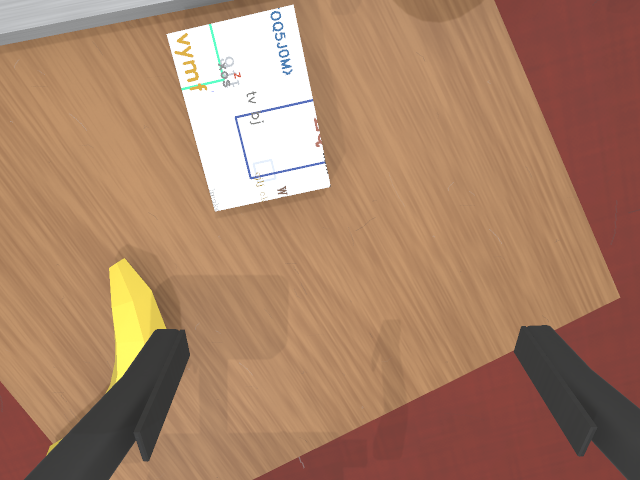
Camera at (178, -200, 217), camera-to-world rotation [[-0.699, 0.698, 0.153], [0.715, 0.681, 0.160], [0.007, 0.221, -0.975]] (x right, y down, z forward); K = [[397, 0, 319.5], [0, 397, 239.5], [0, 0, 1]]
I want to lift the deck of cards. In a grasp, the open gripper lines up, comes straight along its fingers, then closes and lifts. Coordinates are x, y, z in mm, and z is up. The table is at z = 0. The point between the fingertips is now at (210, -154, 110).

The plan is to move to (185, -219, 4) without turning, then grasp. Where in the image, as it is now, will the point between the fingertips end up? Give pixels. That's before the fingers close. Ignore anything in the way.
(280, 133)

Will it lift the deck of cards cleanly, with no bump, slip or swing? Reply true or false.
true

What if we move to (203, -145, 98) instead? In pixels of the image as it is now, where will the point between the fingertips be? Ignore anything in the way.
(384, 327)

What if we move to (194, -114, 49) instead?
(428, 310)

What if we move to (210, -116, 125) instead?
(455, 455)

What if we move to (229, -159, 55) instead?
(301, 302)
